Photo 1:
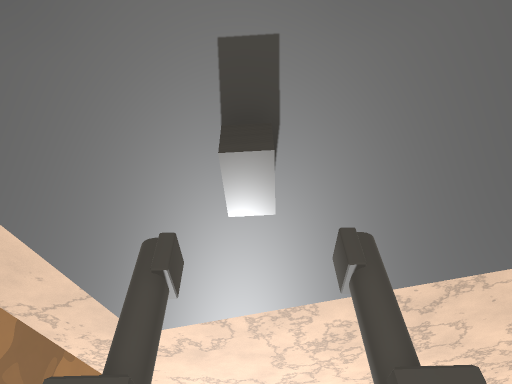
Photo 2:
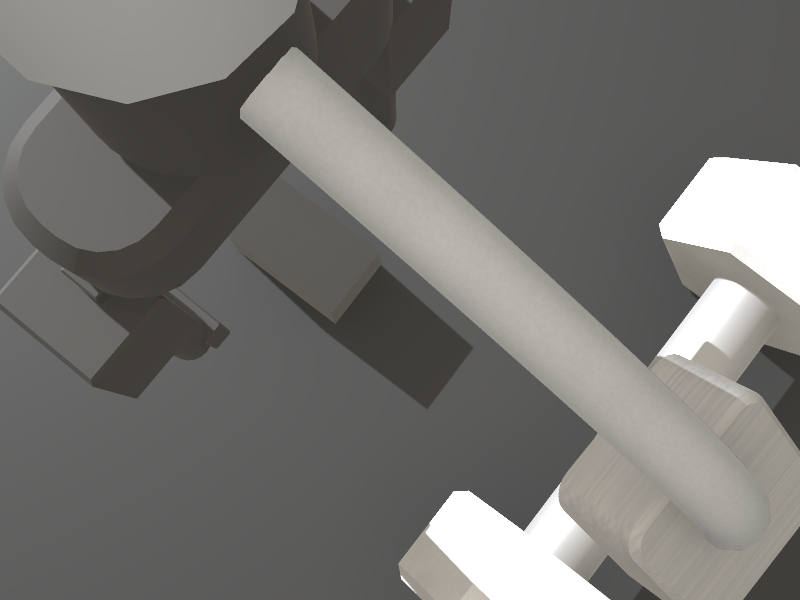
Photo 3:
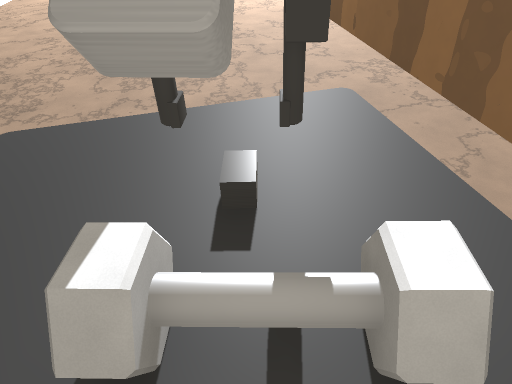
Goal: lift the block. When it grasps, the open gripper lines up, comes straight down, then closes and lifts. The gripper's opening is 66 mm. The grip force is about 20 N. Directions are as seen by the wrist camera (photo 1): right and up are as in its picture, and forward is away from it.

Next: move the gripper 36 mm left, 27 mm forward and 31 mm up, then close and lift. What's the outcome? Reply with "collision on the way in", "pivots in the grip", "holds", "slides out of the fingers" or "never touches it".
collision on the way in

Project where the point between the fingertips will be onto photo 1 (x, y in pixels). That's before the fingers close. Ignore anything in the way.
[187, 176]

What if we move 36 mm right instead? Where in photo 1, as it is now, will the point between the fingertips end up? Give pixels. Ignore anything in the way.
[343, 245]

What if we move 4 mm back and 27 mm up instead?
[257, 182]

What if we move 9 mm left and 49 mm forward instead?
[242, 231]

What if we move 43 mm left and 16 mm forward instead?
[166, 240]

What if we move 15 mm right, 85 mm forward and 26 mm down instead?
[279, 263]

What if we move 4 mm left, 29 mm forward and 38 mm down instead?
[249, 310]

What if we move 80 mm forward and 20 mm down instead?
[257, 255]
